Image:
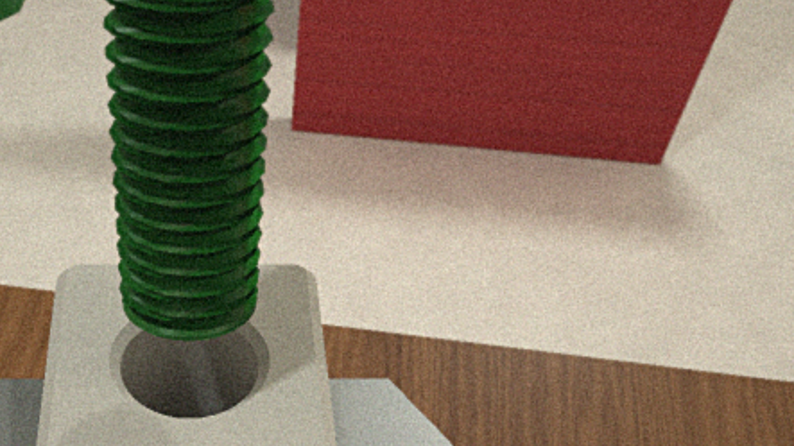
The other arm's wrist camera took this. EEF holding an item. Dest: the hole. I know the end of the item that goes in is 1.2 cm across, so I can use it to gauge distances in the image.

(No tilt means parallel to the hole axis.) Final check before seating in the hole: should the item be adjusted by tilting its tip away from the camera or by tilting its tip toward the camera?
It should be adjusted by tilting its tip 10° away from the camera.
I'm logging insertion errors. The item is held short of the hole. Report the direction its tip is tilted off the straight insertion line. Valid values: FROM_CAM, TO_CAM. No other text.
TO_CAM
